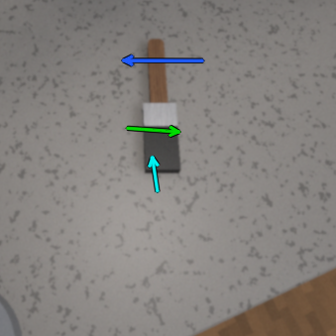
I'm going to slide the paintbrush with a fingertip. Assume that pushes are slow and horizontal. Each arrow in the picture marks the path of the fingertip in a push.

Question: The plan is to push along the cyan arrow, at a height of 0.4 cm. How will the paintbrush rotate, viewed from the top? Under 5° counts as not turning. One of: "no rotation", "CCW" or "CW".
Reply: no rotation
